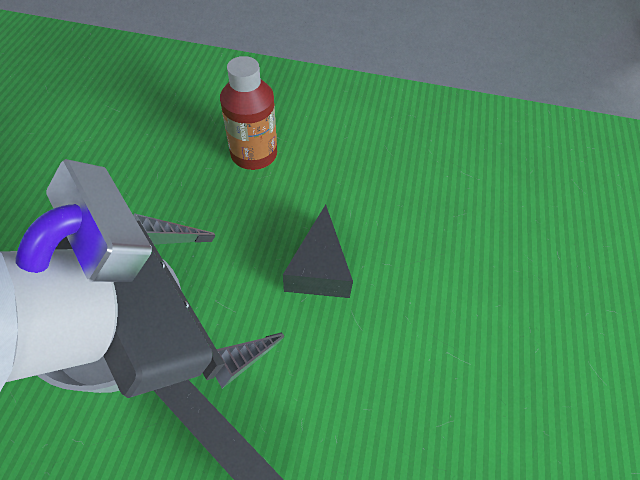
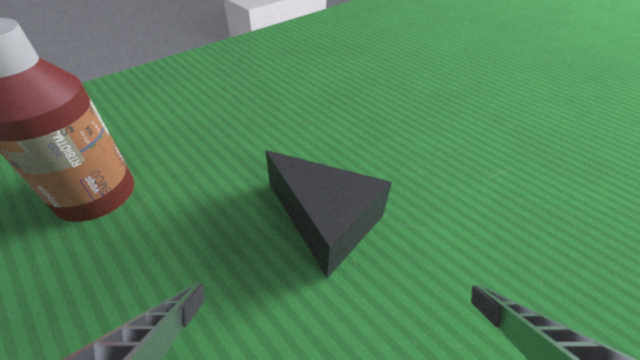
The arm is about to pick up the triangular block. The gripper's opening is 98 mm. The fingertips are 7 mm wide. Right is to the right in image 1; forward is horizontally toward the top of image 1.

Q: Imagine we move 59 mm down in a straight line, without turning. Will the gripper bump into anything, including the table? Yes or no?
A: Yes
